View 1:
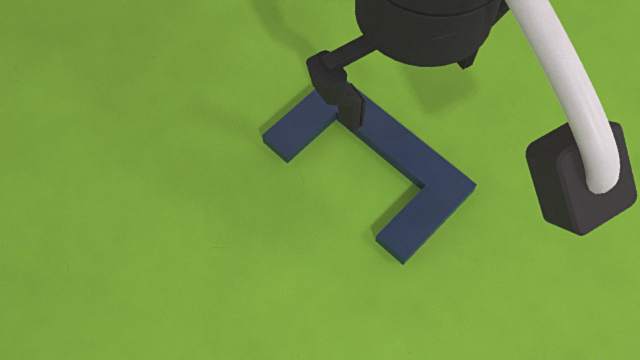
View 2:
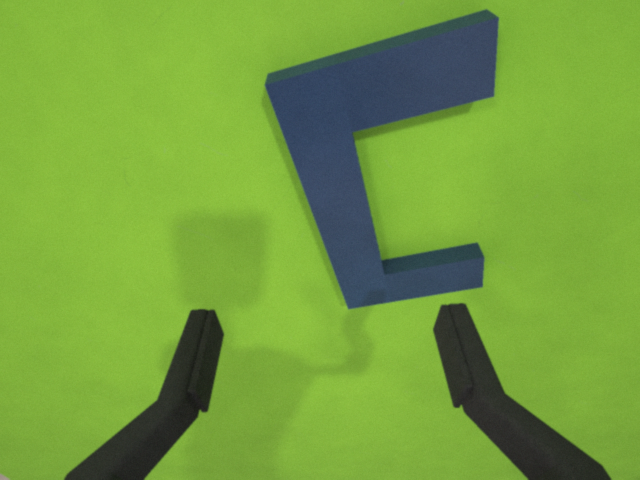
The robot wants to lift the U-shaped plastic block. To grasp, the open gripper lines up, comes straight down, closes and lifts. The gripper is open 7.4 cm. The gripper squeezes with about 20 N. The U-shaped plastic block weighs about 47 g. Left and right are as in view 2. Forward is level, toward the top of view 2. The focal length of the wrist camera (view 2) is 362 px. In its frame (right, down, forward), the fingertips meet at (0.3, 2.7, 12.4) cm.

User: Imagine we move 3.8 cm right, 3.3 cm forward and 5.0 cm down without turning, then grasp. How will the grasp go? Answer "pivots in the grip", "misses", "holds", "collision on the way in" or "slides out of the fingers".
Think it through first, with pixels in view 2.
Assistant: Open fingertips: (327, 159) and (523, 153)
Their height above the table: 0.7 cm
Way in: a finger hits the U-shaped plastic block at (327, 179).
Answer: collision on the way in
